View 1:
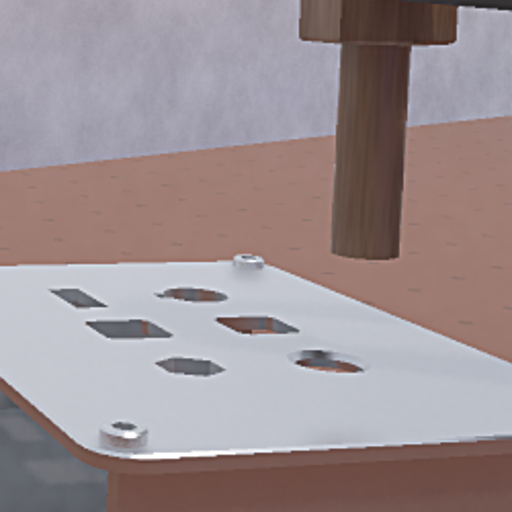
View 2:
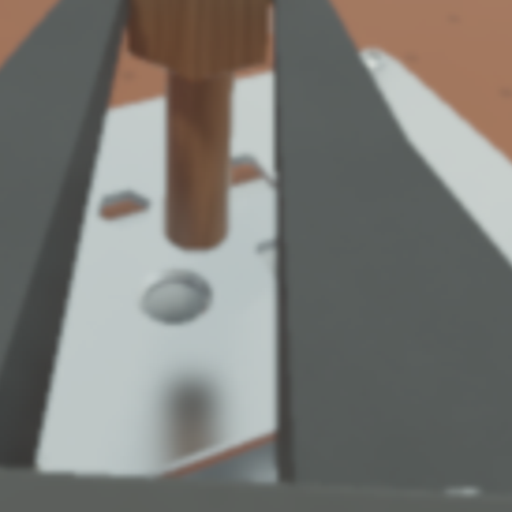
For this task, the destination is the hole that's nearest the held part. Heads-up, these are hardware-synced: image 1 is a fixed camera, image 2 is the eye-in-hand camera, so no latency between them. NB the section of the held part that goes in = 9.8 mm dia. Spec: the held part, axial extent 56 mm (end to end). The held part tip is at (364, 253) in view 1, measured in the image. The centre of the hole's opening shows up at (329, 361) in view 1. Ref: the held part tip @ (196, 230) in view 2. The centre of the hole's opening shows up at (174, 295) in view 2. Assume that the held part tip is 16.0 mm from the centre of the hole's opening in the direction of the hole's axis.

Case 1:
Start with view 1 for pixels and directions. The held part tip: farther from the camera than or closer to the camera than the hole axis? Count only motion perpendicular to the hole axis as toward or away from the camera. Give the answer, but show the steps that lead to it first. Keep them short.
View 1: lower end at (364, 253), hole at (329, 361)
View 2: lower end at (196, 230), hole at (174, 295)
Let g be the gap along the axis, d the offset away from view 1's camera, and s the offset to the right in view 1
s ≈ 3.8 mm
In view 1 it looks 16.4 mm out along the axis: 0.97 g + 0.25 d = 16.4
In view 2 it looks 3.0 mm across the axis (right is positive): 0.99 d - 0.16 s = 3.0
Solving: g = 16.0 mm, d = 3.6 mm
Answer: Farther
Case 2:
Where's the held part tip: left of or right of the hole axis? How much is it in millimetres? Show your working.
Lower end at (364, 253), hole at (329, 361)
Gap along the axis ≈ 16.0 mm
Pushed straight in, it lands at (356, 358)
Its miss has a component of 27.0 px right
Scale that way ≈ 7.1 px/mm
Offset = 27.0 / 7.1 = 3.8 mm
Answer: 3.8 mm right
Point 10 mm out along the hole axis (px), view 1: (333, 295)
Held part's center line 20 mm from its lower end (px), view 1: (371, 119)
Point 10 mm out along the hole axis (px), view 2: (175, 243)
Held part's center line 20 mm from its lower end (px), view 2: (199, 112)
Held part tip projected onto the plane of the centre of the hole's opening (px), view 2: (193, 316)
